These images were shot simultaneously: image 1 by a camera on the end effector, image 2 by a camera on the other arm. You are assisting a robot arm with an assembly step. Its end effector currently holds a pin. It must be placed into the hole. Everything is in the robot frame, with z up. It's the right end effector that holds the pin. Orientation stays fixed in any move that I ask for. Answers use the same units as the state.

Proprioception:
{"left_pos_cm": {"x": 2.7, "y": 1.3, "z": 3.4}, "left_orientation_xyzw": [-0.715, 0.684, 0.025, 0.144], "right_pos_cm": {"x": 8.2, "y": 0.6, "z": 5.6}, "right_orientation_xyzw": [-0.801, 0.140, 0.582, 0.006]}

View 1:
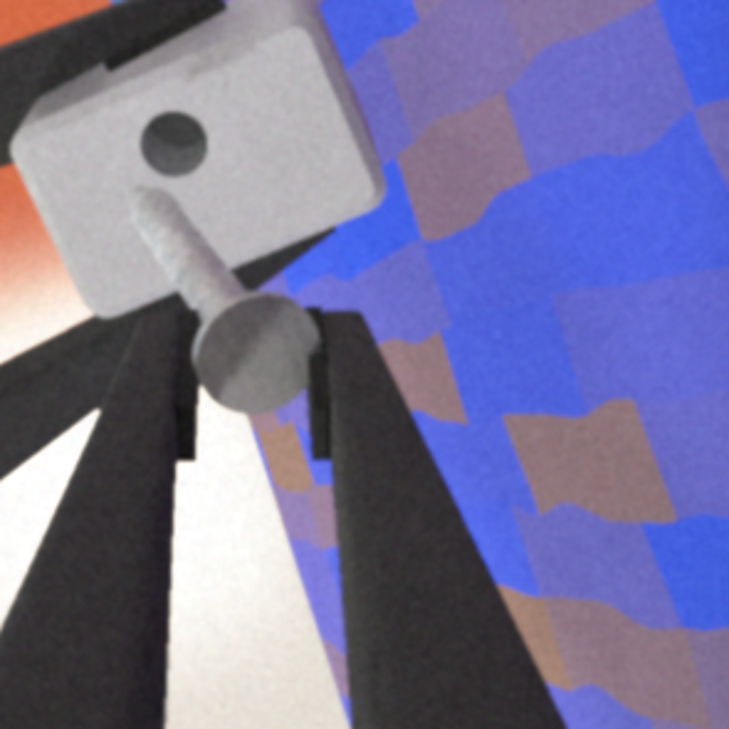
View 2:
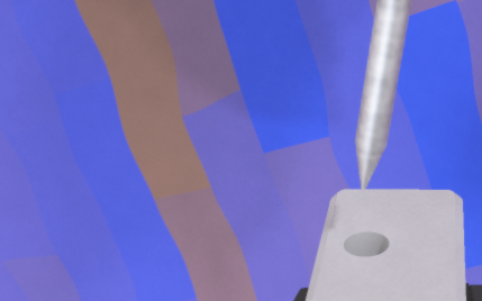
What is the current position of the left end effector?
{"x": 2.7, "y": 1.3, "z": 3.4}
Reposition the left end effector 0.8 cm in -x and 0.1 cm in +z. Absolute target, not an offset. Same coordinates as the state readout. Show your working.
Now at {"x": 2.7, "y": 1.3, "z": 3.4}
Move by {"x": -0.8, "y": 0.0, "z": 0.1}
x: 2.7 - 0.8 = 1.9
y: 1.3 + 0.0 = 1.3
z: 3.4 + 0.1 = 3.5
Final answer: {"x": 1.9, "y": 1.3, "z": 3.5}
